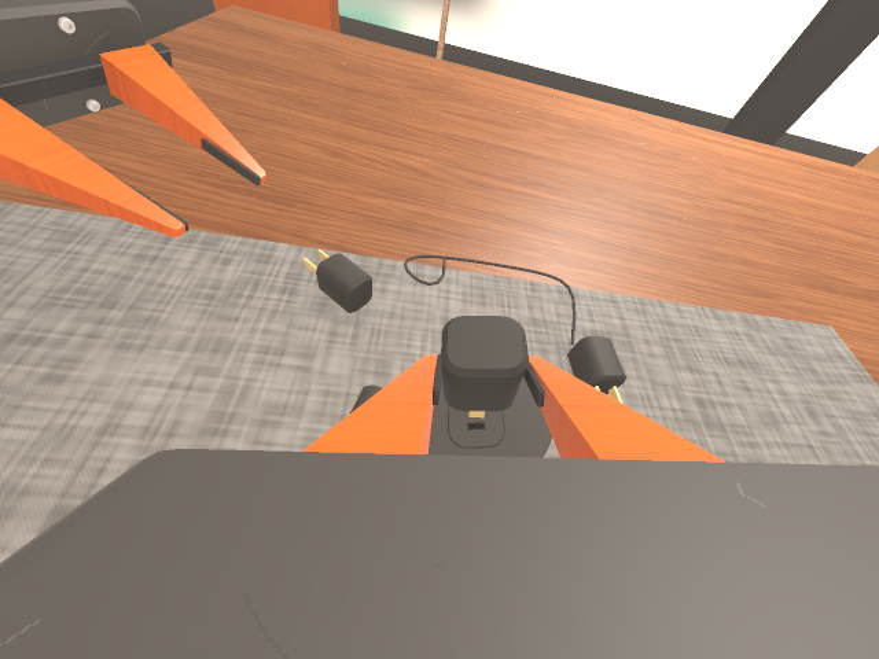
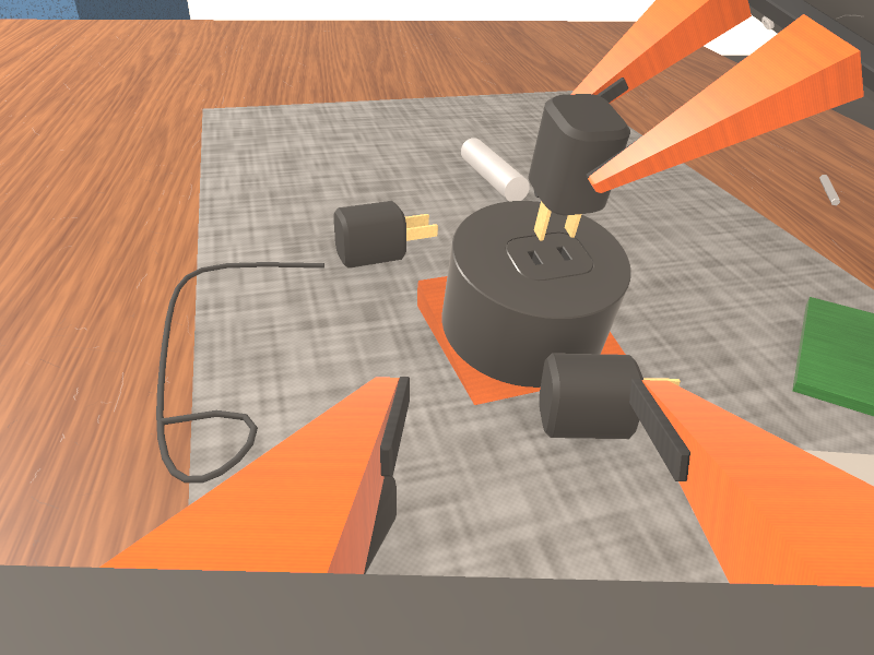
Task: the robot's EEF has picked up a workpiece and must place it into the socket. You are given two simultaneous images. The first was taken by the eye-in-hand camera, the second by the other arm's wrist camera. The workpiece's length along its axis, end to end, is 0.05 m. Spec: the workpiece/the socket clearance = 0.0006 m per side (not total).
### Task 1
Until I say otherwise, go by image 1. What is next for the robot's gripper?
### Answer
Twist the workpiece 3 degrees counterclockwise, as seen from its tail end. Move the workpiece 0.8 mm closer to the camera. Then push it straight in.
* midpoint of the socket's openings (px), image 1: (474, 412)
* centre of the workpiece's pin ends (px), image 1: (476, 402)
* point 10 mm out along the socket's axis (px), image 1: (476, 404)
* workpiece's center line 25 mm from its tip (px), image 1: (479, 376)
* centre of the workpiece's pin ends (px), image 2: (553, 234)
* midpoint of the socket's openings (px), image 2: (549, 255)
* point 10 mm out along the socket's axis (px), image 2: (555, 235)
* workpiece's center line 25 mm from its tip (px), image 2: (569, 178)
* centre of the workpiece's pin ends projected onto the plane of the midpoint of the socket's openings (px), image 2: (547, 255)
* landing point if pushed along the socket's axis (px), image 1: (474, 411)
